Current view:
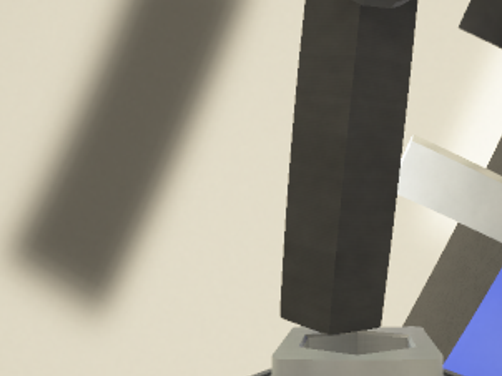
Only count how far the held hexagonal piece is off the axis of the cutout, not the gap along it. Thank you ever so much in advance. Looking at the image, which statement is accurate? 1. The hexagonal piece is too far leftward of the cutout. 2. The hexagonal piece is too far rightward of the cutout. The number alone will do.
1
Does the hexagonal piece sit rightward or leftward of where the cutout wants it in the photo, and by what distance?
Leftward, 6.0 mm
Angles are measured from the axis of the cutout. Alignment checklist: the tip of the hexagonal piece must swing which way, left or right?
right
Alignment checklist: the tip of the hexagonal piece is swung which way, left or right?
left
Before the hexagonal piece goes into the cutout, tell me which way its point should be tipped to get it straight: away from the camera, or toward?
Toward
